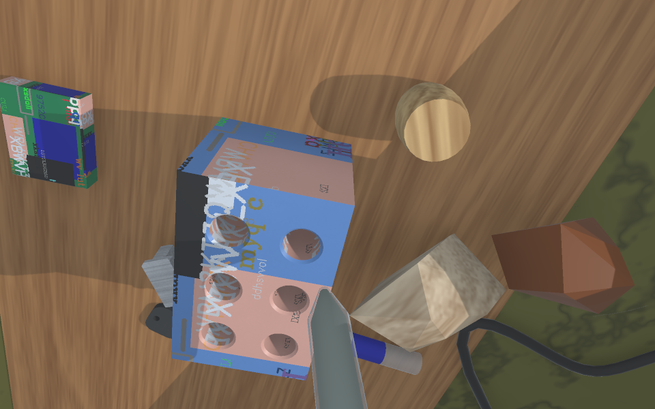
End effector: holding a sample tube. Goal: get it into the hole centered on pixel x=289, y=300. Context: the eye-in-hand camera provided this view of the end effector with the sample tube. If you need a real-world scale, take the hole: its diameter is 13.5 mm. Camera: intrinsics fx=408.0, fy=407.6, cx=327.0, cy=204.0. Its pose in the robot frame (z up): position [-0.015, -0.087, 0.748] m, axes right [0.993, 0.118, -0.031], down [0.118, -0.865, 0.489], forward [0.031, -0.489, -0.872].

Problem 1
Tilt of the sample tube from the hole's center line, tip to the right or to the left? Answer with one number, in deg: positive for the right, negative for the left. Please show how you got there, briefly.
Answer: Tip at [323, 289]
30 mm back along its center line: [337, 377]
If it were straight, that would be at [319, 367]
The difference has a component of 19.4 px to the right
At about 3.81 px/mm, that's 19.4 / 3.81 = 5.1 mm
Its rear end leans asin(5.1 / 30) = 10° that way, so its tip points to the left
=> -10

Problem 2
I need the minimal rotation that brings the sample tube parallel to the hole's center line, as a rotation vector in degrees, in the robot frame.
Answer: [-8, -10, 0]

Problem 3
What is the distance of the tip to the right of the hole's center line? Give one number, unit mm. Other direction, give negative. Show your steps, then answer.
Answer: Tip at [323, 289], hole at [289, 300]
Gap along the axis ≈ 17.1 mm
Pushed straight in, it lands at [325, 257]
Its miss has a component of 31.0 px to the right
Scale that way ≈ 2.69 px/mm
Offset = 31.0 / 2.69 = 11.5 mm
=> +11.5

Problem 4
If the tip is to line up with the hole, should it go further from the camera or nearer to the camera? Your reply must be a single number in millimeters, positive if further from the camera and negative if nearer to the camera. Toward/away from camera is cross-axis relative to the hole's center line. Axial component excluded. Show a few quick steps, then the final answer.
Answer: Tip at [323, 289], hole at [289, 300]
Gap along the axis ≈ 17.1 mm
Pushed straight in, it lands at [325, 257]
Its miss has a component of 46.6 px nearer to the camera
Scale that way ≈ 2.09 px/mm
Offset = 46.6 / 2.09 = 22.3 mm
=> +22.3

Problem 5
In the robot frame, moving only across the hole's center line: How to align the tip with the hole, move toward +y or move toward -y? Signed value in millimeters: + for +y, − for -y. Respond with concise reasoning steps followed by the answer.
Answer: Move to the right ≈ -11.5 mm, along [1.00, 0.01, 0.00]
Move further from the camera ≈ 22.3 mm, along [0.01, -1.00, 0.00]
y: -11.5 × 0.01 + 22.3 × -1.0 = -22.4 mm
=> -22.4

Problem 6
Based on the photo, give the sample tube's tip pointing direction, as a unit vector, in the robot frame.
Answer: [-0.17, 0.14, -0.98]

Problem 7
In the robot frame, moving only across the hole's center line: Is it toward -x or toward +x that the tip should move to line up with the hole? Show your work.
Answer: Move to the right ≈ -11.5 mm, along [1.00, 0.01, 0.00]
Move further from the camera ≈ 22.3 mm, along [0.01, -1.00, 0.00]
x: -11.5 × 1.0 + 22.3 × 0.01 = -11.3 mm
=> -x

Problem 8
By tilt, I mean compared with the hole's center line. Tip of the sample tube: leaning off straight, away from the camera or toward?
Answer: Toward

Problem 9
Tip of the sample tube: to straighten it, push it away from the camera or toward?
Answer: Away

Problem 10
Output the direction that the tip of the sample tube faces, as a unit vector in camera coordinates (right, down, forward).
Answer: [-0.12, -0.62, 0.78]
